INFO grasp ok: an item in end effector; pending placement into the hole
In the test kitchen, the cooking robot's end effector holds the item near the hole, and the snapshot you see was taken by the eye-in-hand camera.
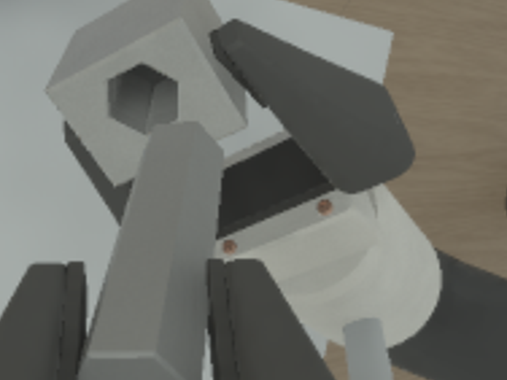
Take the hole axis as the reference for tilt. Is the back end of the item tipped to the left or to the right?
left
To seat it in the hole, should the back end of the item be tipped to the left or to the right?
right
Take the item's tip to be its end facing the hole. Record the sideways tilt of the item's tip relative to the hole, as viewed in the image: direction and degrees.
Right, 3°
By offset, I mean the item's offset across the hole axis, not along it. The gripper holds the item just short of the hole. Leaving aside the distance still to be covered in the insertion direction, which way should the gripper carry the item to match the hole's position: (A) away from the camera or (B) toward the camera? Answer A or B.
A
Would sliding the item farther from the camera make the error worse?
No
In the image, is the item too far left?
No
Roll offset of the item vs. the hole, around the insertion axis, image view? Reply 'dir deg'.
cw 20
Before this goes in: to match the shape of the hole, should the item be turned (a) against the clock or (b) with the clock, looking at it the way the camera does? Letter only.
a
